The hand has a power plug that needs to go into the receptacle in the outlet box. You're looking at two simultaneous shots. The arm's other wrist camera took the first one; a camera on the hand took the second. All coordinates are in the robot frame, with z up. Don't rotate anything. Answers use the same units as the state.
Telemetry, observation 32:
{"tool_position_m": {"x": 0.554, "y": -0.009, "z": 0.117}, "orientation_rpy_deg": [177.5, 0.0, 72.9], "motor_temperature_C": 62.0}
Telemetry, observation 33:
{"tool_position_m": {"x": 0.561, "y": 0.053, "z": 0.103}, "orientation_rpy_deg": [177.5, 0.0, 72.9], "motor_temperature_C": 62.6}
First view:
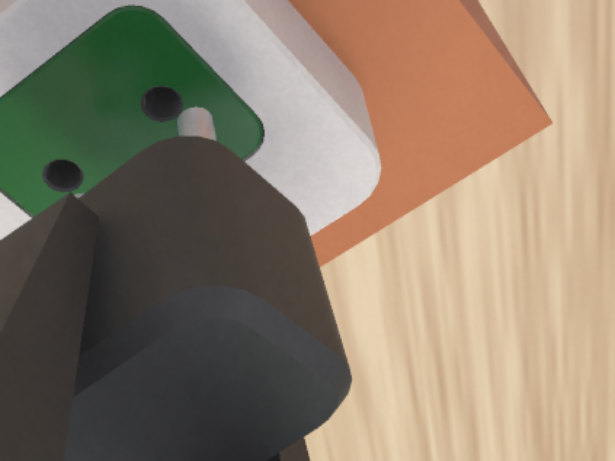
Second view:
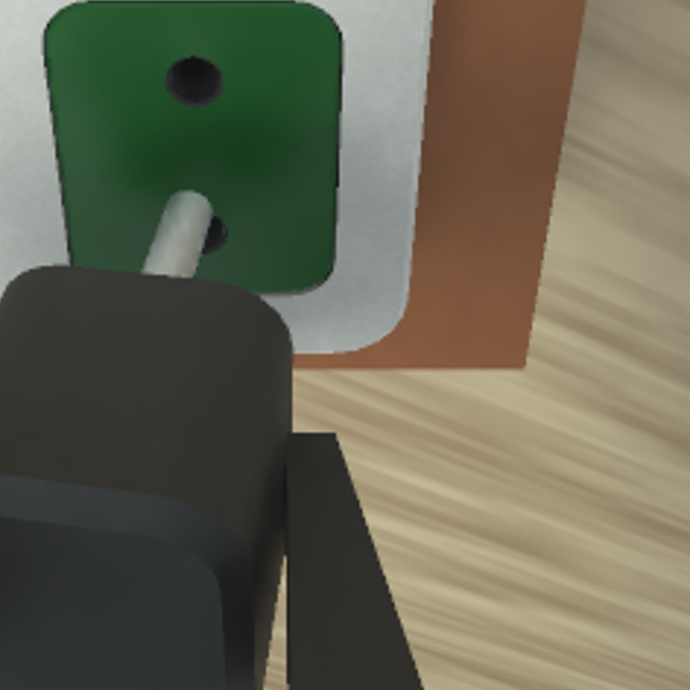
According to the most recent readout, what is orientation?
[177.5, 0.0, 72.9]
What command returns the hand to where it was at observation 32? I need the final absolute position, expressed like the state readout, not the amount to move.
{"x": 0.554, "y": -0.009, "z": 0.117}
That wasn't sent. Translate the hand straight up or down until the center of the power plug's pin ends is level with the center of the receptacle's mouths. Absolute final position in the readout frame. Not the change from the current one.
{"x": 0.561, "y": 0.053, "z": 0.092}
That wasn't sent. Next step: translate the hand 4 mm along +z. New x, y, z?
{"x": 0.561, "y": 0.053, "z": 0.107}
